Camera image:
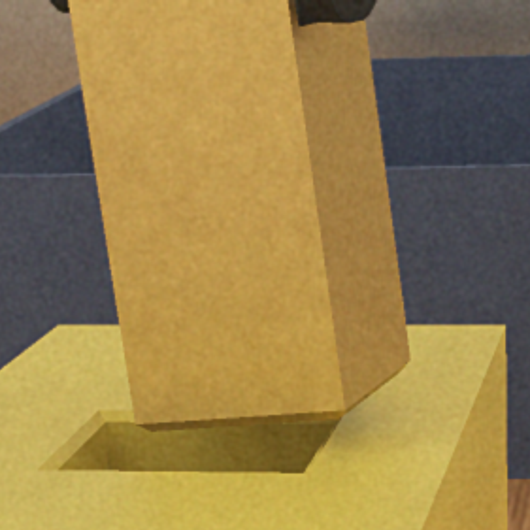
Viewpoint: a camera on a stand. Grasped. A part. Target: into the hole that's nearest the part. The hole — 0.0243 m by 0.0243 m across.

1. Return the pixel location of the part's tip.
(277,402)
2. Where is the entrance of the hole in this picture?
(196,439)
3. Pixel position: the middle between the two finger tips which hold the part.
(208,16)
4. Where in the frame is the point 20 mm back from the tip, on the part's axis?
(248,207)
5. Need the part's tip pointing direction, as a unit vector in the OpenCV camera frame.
[0.15, 0.97, 0.21]
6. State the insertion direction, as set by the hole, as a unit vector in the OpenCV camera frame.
[0.04, 0.97, 0.23]
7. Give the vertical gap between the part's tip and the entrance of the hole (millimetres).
2.5
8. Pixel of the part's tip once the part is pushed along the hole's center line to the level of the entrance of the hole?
(278,425)
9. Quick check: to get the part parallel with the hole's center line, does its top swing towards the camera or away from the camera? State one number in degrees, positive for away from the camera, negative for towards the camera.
-1
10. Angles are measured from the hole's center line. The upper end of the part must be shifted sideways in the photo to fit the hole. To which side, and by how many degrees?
Right, 6°
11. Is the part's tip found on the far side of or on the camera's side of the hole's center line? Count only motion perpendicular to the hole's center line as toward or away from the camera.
far side
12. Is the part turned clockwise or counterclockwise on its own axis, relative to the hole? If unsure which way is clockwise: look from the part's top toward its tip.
clockwise
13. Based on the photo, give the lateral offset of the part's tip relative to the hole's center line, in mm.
9.7
